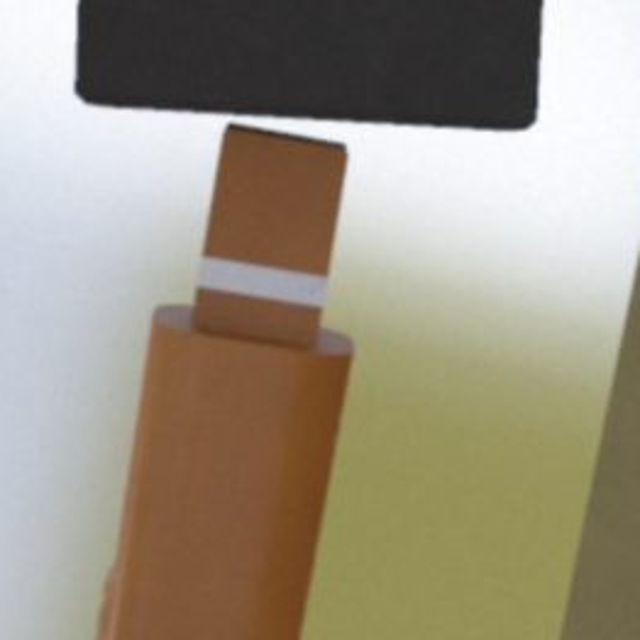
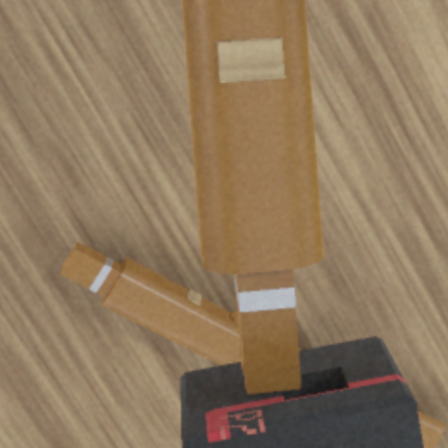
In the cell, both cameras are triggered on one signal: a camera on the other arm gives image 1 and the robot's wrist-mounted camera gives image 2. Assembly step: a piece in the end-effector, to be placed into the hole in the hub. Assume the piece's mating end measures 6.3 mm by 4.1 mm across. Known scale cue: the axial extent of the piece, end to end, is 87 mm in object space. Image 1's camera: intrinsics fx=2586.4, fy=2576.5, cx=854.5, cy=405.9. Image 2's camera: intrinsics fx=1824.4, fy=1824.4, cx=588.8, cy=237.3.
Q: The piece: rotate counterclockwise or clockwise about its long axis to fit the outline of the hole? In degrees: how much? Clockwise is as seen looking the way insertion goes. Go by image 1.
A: clockwise, 0.5 degrees

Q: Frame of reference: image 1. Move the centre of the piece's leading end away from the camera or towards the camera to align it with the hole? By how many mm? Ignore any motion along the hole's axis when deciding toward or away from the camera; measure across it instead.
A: away, 3.1 mm

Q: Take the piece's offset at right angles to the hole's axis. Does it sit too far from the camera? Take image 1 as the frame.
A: No.

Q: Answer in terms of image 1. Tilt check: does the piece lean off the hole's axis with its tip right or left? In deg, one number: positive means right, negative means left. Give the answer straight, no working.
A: +7.1

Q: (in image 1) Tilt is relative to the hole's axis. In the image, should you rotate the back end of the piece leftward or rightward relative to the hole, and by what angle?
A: Rightward, 7.1°

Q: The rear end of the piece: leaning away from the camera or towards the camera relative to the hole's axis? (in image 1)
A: away
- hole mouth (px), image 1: (273, 117)
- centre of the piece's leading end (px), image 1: (287, 135)
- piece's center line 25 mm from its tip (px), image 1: (207, 604)
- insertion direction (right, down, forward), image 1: [0.06, -0.99, -0.09]
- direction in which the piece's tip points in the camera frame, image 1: [0.20, -0.97, -0.15]
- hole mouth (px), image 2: (313, 383)
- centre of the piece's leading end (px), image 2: (270, 377)
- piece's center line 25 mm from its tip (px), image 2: (247, 57)
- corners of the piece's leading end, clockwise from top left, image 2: (241, 366), (293, 361), (301, 389), (246, 395)
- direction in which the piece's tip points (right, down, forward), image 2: [0.02, 0.96, 0.28]
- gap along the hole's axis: 0.9 mm
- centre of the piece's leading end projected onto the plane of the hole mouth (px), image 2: (272, 388)
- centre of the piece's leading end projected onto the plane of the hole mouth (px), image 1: (288, 118)
